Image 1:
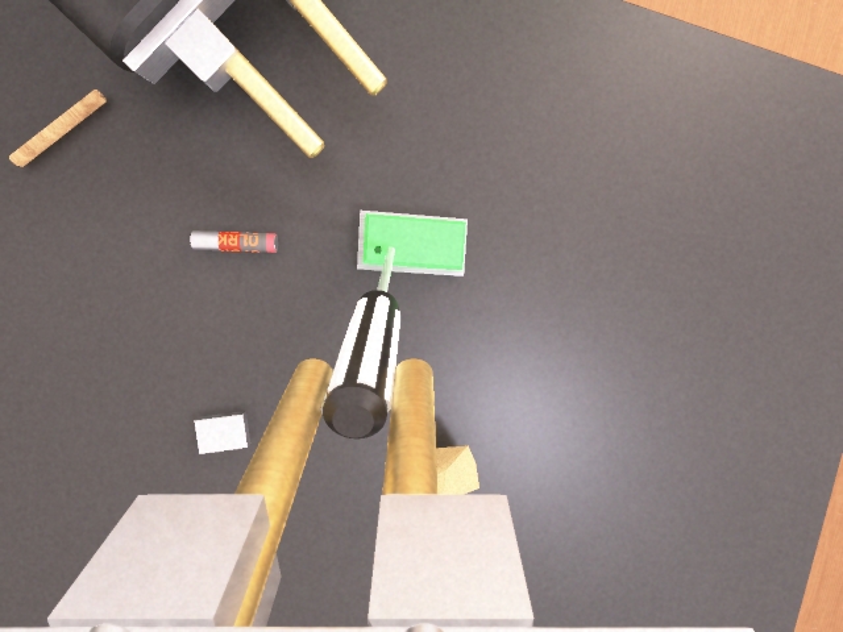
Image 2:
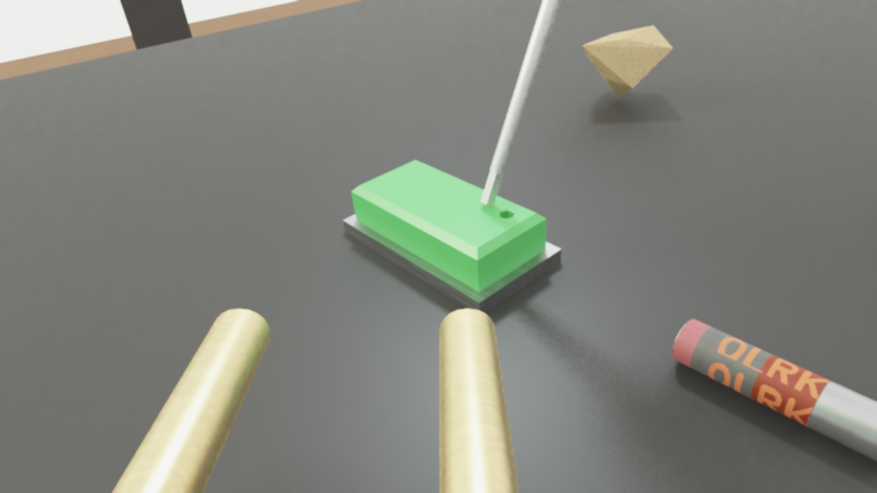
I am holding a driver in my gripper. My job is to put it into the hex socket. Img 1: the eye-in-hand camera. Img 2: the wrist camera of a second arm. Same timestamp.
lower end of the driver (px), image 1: (391, 249)
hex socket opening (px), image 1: (377, 249)
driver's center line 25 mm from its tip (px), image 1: (387, 264)
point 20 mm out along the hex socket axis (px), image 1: (379, 246)
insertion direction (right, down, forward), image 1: [-0.13, -0.08, 0.99]
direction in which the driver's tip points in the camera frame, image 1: [0.00, -0.42, 0.91]
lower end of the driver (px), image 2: (487, 203)
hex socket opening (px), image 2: (506, 214)
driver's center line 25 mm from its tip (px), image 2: (513, 120)
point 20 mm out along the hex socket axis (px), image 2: (505, 149)
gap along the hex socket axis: 0.9 mm
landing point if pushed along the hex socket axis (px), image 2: (487, 206)
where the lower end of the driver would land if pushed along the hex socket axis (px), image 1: (391, 250)

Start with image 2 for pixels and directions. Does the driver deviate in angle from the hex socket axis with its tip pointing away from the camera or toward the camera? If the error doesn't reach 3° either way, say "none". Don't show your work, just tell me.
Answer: toward

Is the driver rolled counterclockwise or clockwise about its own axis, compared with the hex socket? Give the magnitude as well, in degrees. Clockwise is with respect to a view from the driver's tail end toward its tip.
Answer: Can't tell exactly from this view: probably between 20° clockwise and 9° counterclockwise. I'd look again from closer, or from another side.

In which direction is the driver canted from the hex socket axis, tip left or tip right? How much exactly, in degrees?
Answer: left, 19°

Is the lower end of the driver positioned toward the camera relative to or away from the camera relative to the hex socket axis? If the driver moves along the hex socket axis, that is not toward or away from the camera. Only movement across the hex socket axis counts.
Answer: away
